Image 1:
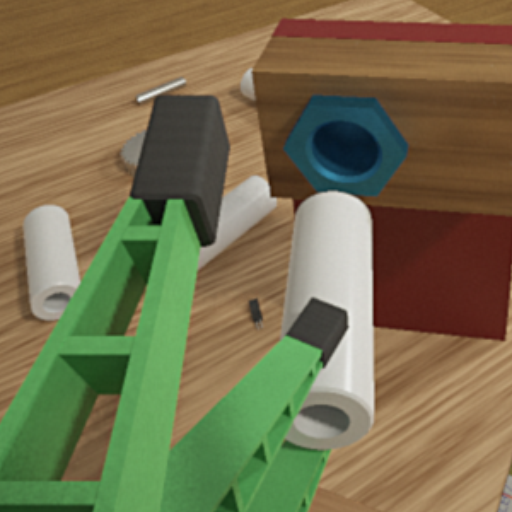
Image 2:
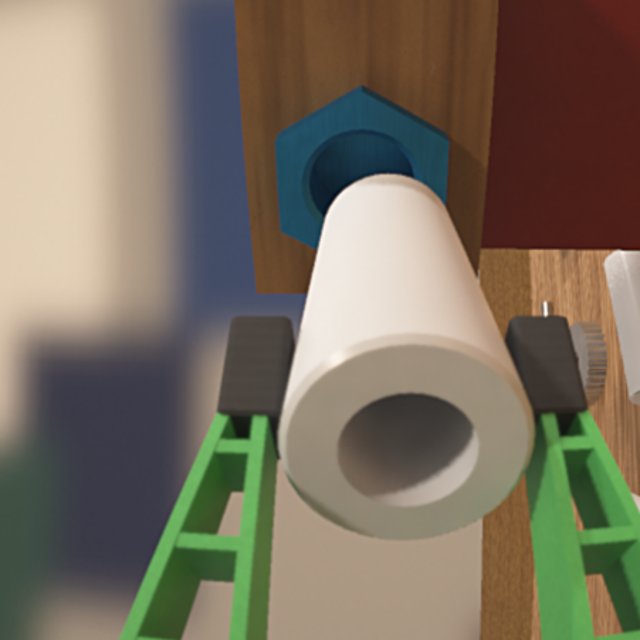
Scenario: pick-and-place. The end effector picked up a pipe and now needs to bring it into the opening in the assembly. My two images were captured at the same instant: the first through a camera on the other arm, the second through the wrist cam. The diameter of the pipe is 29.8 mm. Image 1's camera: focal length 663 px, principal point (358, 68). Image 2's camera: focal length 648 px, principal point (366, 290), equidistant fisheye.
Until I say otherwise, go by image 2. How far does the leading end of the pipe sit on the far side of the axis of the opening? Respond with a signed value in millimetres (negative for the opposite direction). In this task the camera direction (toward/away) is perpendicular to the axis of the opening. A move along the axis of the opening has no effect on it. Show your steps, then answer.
Image 2: tip at (387, 237), opening at (362, 187)
Image 1: tip at (333, 221), opening at (343, 152)
Let g be the gap along the axis, d the offset away from image 2's camera, and s the offset to the right in image 2
s ≈ 6.2 mm
In image 2 it looks 11.5 mm out along the axis: 0.37 g + 0.93 d - 0.04 s = 11.5
In image 1 it looks 26.9 mm out along the axis: 0.63 g + 0.24 d + 0.74 s = 26.9
Solving: g = 36.1 mm, d = -1.7 mm
Final answer: -1.7
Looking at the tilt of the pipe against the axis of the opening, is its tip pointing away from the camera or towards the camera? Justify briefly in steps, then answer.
If it were straight, the pipe would be seen about 26° from end-on
It's seen about 17° from end-on
Its back end leans 26 - 17 = 9° towards the camera, so its tip points away from the camera
Final answer: away
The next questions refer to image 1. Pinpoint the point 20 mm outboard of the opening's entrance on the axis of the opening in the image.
(334, 182)
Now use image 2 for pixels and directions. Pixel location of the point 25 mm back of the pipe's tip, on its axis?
(391, 276)
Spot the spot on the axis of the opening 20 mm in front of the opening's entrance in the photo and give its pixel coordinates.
(361, 216)
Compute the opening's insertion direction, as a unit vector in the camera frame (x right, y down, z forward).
[0.00, -0.52, 0.86]
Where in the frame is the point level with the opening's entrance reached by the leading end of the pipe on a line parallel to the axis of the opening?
(384, 180)
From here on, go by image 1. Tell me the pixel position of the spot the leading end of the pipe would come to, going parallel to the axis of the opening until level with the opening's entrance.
(349, 164)
